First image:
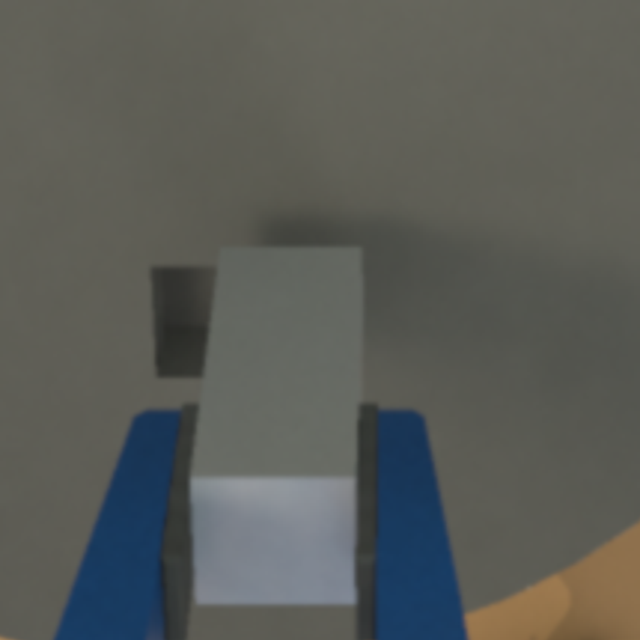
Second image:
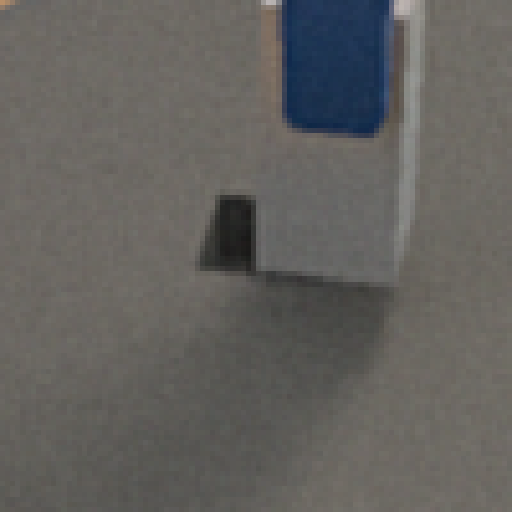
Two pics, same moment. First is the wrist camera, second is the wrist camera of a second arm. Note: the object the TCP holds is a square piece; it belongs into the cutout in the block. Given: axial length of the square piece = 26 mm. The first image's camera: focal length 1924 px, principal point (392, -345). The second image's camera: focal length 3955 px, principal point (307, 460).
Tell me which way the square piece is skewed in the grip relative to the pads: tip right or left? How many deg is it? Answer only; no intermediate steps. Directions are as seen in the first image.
0°
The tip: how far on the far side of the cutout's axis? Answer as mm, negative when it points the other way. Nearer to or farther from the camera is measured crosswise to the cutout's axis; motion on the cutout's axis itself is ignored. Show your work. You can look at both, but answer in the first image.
The first image: tip at (292, 304), cutout at (221, 322)
The second image: tip at (335, 238), cutout at (275, 238)
Let g be the gap along the axis, d the offset away from the first image's camera, and s the offset to the right in the first image
s ≈ 6.0 mm
In the first image it looks -2.0 mm out along the axis: 0.64 g + 0.77 d - 0.02 s = -2.0
In the second image it looks 5.1 mm across the axis (right is positive): -0.97 d - 0.25 s = 5.1
Solving: g = 5.2 mm, d = -6.8 mm
=> -6.8
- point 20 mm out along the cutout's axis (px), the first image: (200, 492)
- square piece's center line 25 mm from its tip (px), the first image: (275, 531)
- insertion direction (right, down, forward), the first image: [0.00, -0.35, 0.94]
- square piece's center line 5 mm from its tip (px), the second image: (337, 189)
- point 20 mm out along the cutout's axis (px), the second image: (280, 42)
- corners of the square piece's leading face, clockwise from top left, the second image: (278, 193), (414, 208), (395, 285), (255, 270)
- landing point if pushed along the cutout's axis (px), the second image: (333, 289)
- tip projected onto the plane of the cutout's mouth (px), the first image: (295, 265)
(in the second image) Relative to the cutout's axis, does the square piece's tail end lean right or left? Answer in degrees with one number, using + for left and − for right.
0
